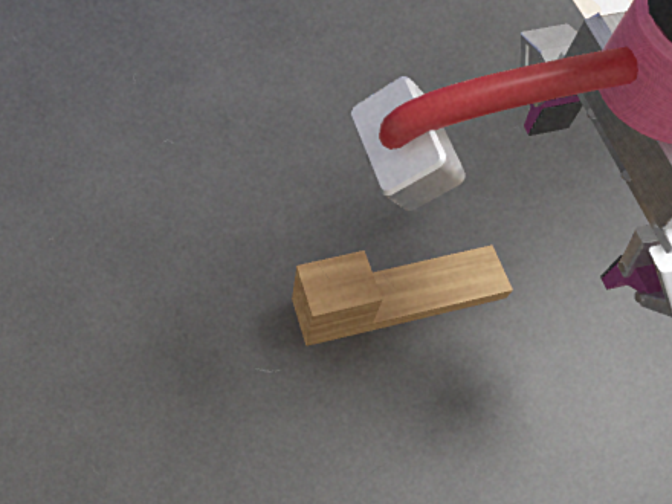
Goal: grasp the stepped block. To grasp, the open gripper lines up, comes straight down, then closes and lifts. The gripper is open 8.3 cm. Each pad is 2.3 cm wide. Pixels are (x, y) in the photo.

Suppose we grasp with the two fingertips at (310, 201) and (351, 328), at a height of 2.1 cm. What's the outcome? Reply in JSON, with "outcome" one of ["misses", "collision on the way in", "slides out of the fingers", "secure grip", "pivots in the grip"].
{"outcome": "secure grip"}
